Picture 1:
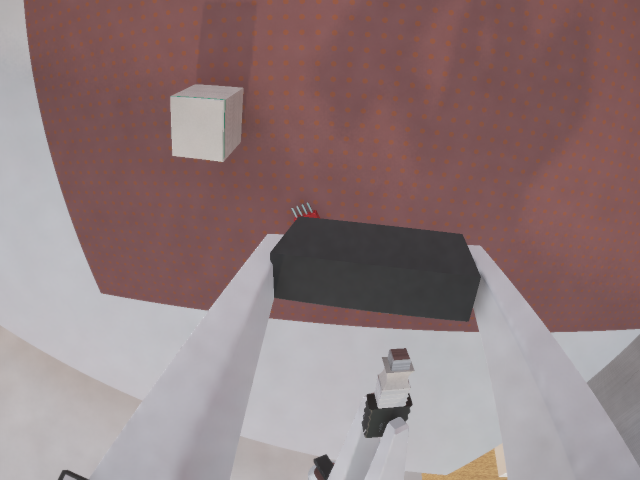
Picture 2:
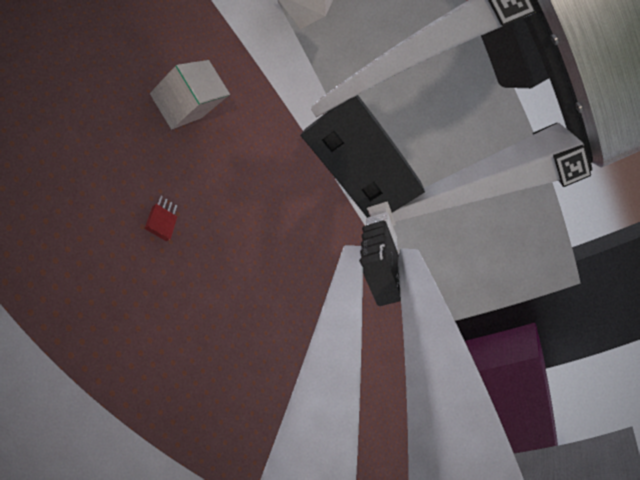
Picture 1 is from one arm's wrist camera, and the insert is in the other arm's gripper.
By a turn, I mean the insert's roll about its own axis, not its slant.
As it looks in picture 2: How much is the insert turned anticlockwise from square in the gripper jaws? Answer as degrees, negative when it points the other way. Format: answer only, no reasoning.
24
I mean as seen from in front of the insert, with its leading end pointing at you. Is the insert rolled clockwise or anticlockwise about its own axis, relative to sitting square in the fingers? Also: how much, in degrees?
clockwise, 24°
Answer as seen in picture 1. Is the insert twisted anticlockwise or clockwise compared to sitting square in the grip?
clockwise
